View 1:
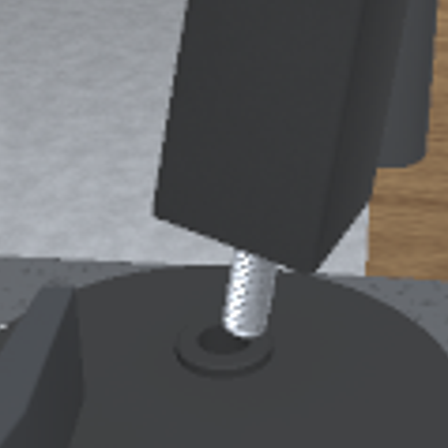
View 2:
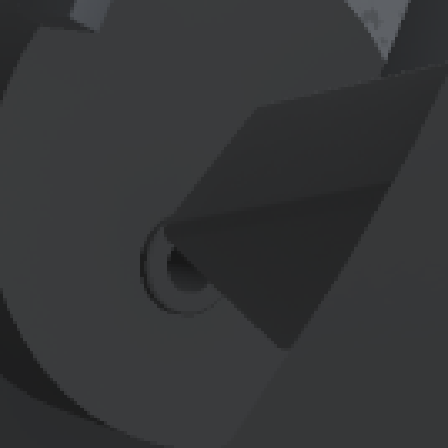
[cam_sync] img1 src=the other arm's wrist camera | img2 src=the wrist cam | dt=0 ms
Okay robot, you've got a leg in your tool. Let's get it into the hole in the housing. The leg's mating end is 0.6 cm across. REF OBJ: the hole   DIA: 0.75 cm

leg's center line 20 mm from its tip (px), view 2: (276, 226)
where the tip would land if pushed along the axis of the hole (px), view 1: (244, 350)
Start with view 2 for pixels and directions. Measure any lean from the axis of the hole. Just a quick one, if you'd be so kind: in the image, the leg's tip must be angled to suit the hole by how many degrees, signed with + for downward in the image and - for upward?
-8°
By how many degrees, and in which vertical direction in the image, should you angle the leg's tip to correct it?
8° up
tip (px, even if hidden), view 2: (198, 240)
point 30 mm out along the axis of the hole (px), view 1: (219, 141)
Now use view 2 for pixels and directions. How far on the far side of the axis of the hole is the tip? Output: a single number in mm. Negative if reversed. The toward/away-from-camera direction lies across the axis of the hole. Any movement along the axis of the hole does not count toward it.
-2
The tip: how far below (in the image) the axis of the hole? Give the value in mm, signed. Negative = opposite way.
-3
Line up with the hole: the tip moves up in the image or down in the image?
down
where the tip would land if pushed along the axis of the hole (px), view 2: (180, 238)
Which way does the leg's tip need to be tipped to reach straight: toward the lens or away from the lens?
Toward the lens, by 7°.
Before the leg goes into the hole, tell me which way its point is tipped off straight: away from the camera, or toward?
Away
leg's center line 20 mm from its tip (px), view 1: (265, 201)
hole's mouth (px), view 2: (191, 265)
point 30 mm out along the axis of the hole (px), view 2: (332, 287)
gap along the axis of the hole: 4 mm
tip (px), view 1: (244, 324)
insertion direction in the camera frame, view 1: [-0.01, 0.82, 0.57]
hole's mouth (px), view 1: (224, 339)
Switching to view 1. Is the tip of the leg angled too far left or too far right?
Too far left
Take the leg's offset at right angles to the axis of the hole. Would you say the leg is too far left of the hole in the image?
No
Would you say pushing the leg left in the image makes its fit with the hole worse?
No
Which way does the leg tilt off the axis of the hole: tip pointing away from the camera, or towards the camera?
away
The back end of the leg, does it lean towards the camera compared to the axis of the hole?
yes
